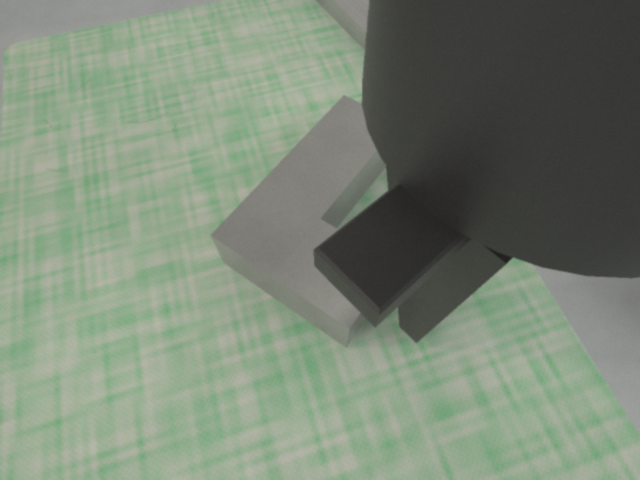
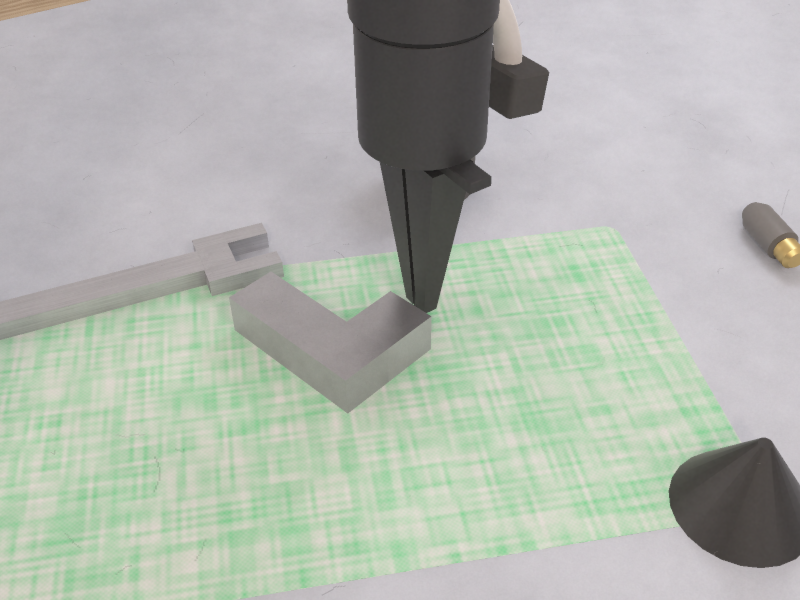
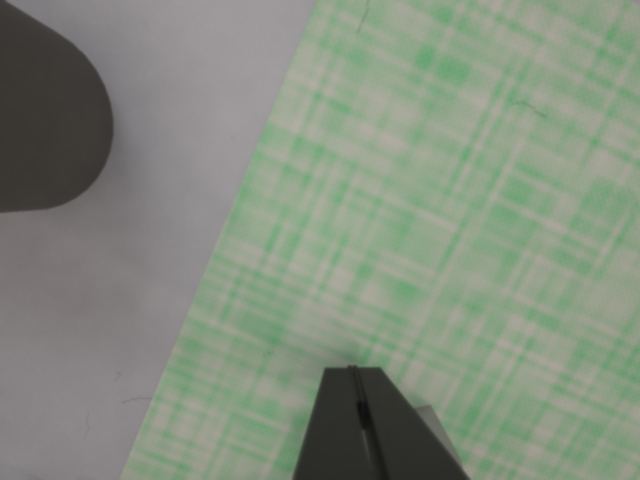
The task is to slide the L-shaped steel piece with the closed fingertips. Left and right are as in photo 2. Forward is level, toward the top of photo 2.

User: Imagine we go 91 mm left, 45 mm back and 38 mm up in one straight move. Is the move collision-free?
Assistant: No
